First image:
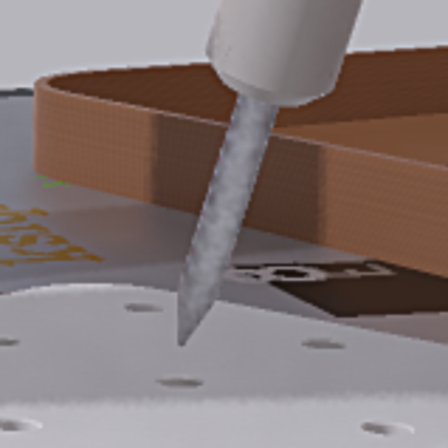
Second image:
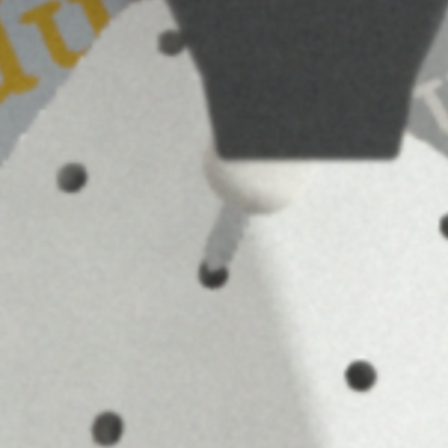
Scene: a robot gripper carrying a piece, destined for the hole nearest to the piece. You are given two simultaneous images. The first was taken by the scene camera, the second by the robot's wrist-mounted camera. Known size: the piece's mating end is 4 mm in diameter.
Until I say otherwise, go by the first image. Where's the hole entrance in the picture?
(180, 381)
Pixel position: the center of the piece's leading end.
(180, 345)
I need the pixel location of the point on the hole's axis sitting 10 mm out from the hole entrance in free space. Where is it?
(182, 283)
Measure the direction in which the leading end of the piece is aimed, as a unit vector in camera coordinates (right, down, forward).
[-0.22, 0.89, 0.40]
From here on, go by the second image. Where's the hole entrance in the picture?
(212, 273)
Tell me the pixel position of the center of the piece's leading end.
(210, 270)
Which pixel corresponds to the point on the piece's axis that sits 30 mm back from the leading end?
(254, 169)
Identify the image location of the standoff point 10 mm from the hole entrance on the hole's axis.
(208, 264)
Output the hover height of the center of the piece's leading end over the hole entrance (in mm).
4 mm
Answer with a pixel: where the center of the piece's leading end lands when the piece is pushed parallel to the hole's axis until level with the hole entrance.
(212, 273)
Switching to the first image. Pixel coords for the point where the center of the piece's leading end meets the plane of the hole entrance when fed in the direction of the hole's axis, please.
(180, 381)
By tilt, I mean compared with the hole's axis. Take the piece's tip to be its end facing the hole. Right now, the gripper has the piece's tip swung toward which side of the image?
Left
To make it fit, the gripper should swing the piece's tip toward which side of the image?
Right
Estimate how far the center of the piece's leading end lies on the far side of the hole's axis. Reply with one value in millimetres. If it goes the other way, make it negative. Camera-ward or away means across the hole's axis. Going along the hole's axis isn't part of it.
0
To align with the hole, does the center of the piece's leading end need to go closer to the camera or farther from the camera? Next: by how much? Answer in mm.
0 mm
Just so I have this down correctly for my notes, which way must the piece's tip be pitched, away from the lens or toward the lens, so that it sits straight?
Toward
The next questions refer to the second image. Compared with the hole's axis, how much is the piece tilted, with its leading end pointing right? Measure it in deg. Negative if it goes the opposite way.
-13
